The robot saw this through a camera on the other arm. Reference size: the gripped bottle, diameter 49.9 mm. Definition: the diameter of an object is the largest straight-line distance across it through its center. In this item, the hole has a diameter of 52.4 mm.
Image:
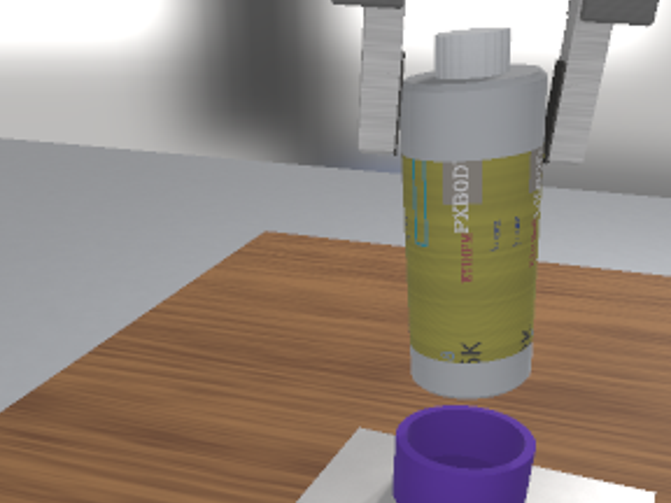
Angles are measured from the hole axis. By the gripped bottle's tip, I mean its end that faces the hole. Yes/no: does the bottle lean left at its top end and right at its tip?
yes

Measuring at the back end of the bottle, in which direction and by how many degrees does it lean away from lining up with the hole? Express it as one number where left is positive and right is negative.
+6°

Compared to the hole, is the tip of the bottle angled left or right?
Right.

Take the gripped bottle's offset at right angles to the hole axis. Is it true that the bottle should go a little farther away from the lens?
No

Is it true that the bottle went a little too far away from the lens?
Yes
